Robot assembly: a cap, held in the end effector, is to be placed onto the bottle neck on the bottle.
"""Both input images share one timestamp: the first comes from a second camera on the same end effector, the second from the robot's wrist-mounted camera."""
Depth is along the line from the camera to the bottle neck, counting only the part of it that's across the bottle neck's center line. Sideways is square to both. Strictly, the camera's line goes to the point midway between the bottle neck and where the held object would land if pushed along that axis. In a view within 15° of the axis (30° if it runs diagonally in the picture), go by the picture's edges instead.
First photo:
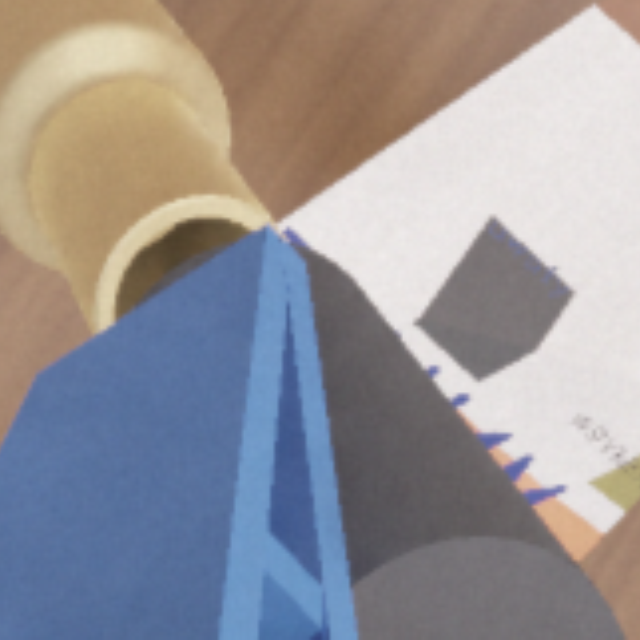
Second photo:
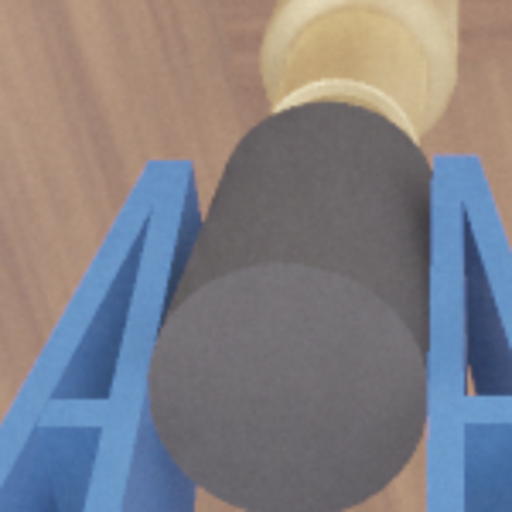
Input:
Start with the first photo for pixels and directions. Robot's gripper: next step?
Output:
It's lined up and straight, so slide it straight on.

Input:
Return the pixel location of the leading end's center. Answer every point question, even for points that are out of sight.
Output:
(243, 385)

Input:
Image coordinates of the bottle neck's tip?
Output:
(198, 302)

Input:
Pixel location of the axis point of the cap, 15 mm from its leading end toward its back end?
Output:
(355, 574)

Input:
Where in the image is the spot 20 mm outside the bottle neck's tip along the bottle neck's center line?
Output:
(331, 525)

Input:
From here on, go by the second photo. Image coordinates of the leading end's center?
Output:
(329, 204)

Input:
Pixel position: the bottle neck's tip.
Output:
(338, 156)

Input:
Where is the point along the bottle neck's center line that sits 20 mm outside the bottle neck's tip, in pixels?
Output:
(312, 280)

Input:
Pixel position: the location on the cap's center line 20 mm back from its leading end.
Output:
(297, 350)

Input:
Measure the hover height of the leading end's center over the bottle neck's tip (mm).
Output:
8.2 mm

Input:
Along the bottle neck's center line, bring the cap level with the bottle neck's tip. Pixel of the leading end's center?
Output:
(339, 158)

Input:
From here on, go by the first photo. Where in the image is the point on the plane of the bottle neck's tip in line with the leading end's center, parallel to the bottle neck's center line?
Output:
(195, 305)

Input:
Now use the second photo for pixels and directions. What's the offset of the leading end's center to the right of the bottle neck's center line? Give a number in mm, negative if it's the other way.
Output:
0.0
